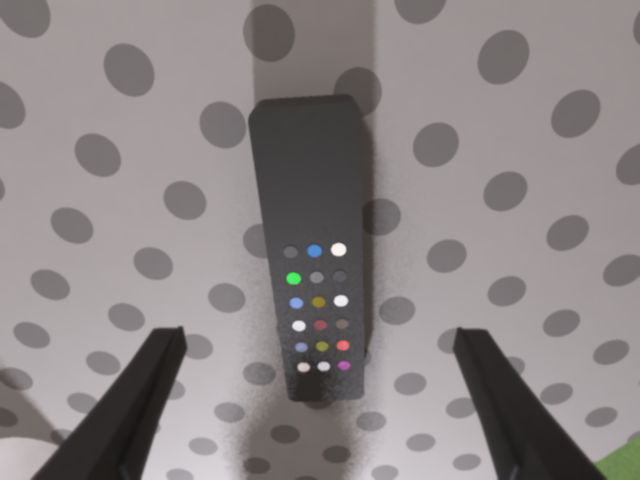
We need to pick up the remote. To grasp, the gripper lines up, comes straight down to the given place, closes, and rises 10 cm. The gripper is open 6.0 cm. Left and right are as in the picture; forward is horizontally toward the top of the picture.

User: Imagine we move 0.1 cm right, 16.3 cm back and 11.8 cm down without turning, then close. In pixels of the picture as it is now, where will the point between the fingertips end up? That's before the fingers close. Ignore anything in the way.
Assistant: (322, 398)

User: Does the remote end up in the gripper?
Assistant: No.
